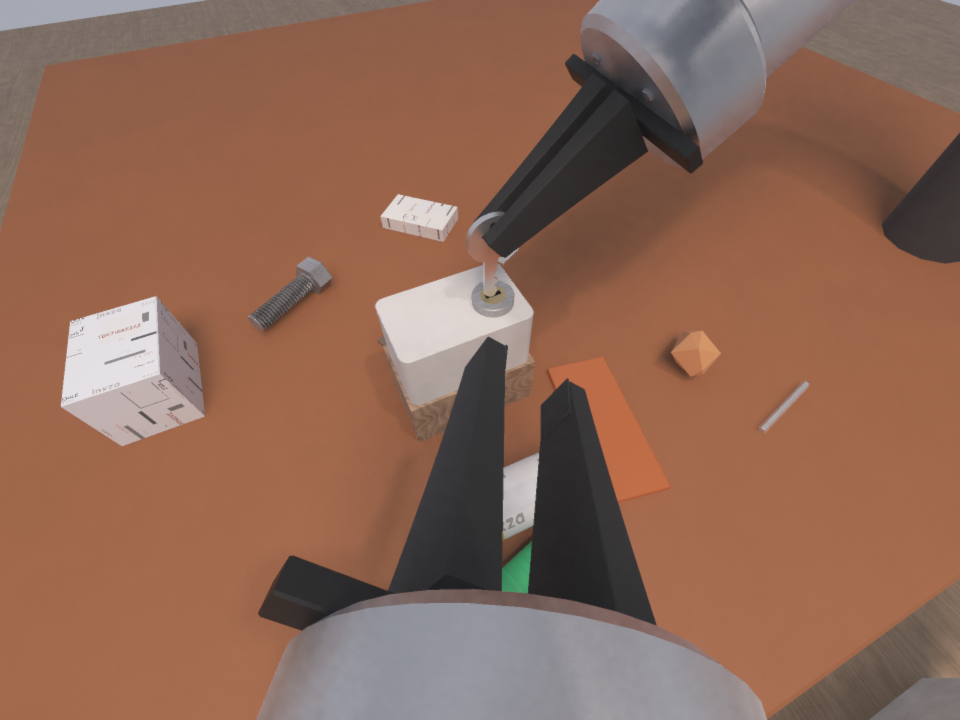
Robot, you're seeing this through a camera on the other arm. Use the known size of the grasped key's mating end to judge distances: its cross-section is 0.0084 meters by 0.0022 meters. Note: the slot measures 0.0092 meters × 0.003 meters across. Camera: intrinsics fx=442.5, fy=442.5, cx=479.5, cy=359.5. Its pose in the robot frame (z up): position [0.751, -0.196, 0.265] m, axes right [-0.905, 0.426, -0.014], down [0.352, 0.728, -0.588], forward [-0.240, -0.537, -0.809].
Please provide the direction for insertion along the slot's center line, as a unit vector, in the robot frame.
[0.00, 0.00, -1.00]
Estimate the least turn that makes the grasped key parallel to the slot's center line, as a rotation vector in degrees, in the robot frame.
[0, 0, 0]
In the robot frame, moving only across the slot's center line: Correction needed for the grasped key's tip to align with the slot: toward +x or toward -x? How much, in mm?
1.2 mm -x
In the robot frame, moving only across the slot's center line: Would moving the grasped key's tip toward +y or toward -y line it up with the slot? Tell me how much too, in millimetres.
0.0 mm
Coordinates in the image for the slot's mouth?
[493, 294]
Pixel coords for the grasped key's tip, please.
[491, 294]
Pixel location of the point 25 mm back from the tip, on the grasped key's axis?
[491, 259]
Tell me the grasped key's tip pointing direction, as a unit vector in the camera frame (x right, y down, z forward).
[0.01, 0.59, 0.81]
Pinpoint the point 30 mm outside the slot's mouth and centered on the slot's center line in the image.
[493, 251]
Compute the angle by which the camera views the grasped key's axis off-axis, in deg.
44
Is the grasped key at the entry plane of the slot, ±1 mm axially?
yes
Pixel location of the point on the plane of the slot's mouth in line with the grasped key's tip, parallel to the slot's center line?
[491, 295]
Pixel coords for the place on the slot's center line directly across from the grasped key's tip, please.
[493, 294]
